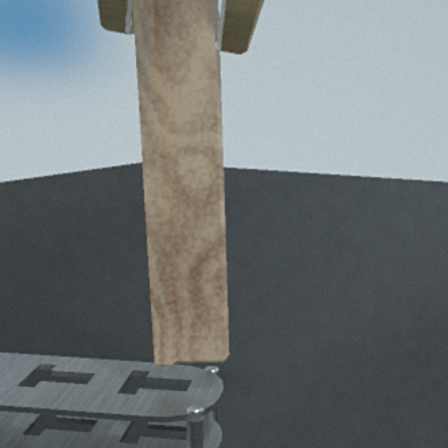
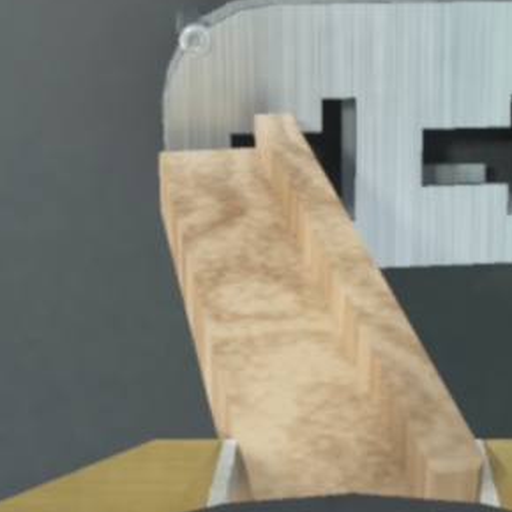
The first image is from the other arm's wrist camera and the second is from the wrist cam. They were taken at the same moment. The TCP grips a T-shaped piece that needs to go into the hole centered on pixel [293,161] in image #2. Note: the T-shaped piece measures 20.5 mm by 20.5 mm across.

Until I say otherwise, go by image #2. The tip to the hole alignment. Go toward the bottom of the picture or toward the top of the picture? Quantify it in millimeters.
Up, 0.2 mm

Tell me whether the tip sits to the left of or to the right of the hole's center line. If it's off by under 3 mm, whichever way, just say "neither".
Left

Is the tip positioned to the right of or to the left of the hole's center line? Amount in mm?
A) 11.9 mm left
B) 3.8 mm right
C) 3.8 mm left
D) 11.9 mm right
A

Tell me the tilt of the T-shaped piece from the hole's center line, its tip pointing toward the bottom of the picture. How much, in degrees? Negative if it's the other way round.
-8

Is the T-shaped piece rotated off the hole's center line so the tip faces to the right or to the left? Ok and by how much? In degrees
Left, 4°

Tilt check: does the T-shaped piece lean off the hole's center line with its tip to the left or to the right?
Left

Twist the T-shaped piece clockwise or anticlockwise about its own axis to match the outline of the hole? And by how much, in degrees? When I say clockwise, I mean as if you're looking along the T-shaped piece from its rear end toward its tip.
0°

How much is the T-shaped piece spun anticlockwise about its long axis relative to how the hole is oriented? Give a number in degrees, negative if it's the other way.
0
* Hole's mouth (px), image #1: (157, 383)
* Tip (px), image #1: (194, 360)
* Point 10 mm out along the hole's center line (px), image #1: (156, 353)
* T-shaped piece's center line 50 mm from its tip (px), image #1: (186, 189)
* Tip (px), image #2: (224, 176)
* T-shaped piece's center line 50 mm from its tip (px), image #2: (277, 314)
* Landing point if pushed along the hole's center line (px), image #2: (222, 165)
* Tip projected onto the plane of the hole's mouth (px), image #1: (194, 385)

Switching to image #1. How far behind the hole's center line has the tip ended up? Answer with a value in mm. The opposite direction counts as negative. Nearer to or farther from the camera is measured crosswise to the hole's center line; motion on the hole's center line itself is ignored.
-2.0

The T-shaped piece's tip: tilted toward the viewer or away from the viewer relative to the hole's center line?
Toward

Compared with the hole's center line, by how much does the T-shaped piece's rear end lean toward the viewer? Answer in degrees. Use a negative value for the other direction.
-9

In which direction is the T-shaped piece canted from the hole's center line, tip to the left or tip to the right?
Right

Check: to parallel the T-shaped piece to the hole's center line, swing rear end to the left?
No
